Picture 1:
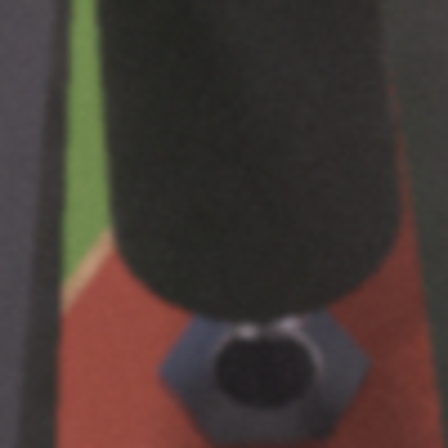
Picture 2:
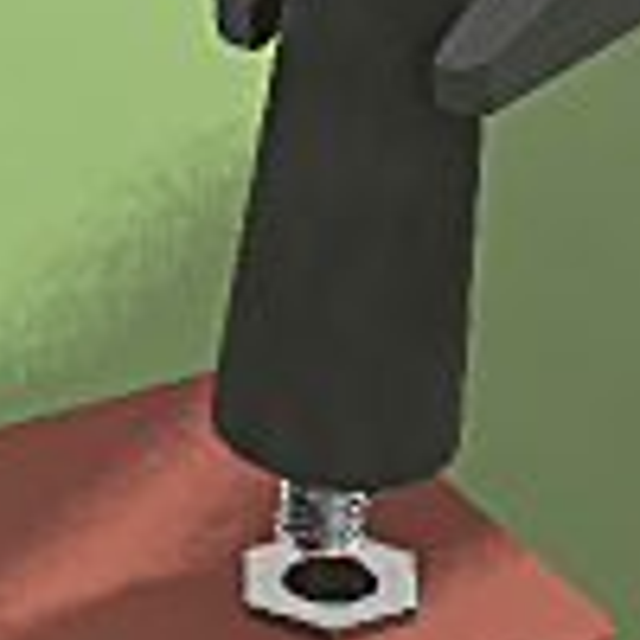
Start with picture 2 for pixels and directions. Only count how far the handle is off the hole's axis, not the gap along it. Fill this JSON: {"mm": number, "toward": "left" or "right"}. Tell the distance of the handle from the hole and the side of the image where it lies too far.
{"mm": 1, "toward": "left"}

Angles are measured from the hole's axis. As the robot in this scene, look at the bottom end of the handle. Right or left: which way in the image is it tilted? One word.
left

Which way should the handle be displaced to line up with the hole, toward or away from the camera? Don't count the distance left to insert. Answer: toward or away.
away

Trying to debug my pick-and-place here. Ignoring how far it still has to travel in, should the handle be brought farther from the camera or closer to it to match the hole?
Farther

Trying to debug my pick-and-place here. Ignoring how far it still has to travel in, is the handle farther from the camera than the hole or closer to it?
Closer

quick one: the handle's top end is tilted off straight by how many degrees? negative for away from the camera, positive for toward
+3°

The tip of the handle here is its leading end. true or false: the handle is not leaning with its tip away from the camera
false

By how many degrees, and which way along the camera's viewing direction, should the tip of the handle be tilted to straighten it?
3° toward the camera
